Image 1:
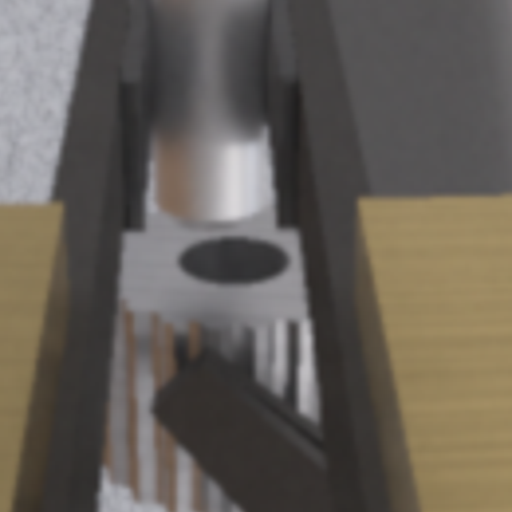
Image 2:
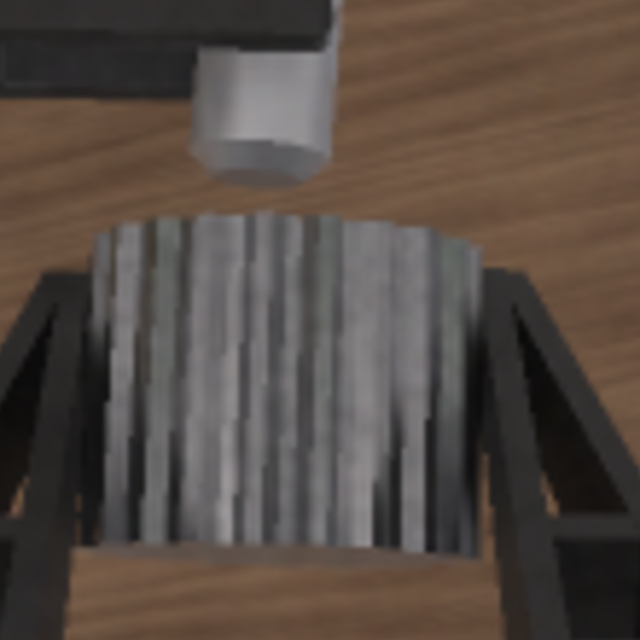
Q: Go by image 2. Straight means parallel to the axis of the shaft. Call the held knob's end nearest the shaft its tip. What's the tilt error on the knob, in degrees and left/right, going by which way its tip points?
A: 3° left
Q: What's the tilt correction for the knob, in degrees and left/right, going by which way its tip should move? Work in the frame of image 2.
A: 3° right
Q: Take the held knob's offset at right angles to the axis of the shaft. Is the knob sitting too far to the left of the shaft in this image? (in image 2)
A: No
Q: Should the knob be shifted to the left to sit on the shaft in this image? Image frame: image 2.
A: Yes
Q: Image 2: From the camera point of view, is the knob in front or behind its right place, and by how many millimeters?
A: In front, 1.8 mm
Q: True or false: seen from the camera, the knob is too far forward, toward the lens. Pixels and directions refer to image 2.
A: True
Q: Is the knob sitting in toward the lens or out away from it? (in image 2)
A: in
